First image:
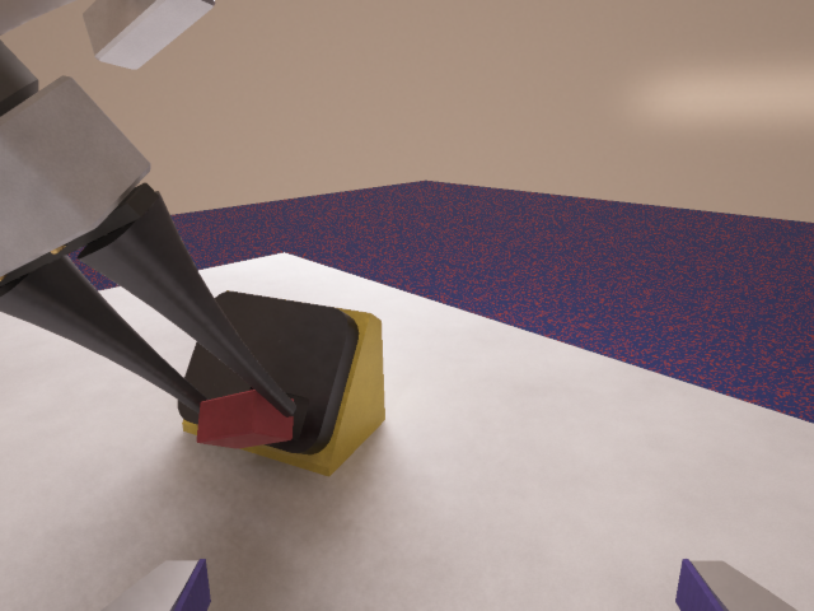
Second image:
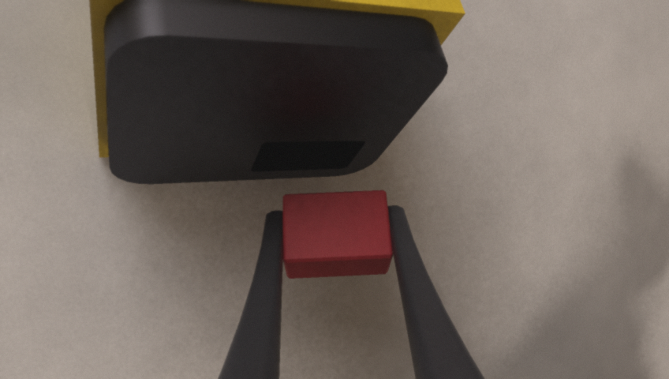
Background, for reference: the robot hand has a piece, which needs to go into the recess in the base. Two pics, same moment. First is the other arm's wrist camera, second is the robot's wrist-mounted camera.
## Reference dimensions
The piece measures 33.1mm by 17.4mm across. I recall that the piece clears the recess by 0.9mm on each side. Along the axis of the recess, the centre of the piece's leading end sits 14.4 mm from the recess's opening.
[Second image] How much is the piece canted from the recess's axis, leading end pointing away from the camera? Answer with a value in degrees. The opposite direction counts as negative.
4
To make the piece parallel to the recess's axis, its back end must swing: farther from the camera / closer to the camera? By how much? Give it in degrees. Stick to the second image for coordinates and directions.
farther, 4°
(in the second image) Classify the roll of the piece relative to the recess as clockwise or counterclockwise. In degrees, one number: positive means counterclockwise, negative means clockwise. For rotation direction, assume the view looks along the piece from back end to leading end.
19
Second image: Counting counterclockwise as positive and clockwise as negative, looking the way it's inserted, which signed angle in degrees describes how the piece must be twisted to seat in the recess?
-19°
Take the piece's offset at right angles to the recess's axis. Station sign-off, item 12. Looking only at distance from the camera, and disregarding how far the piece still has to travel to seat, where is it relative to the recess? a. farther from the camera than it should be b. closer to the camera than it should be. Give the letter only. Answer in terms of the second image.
a
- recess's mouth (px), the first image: (274, 411)
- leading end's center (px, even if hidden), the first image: (265, 424)
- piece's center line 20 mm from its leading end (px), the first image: (230, 417)
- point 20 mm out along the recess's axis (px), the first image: (247, 405)
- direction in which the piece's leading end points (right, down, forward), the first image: [0.52, 0.32, 0.79]
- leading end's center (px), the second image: (334, 202)
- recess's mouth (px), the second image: (308, 156)
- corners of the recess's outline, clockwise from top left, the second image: (262, 142), (367, 140), (346, 168), (249, 172)
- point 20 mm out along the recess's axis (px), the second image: (320, 212)
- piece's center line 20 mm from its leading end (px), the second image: (337, 259)
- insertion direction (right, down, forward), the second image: [-0.21, -0.90, 0.38]
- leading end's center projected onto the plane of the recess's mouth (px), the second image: (325, 164)
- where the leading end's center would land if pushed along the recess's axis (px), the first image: (284, 428)
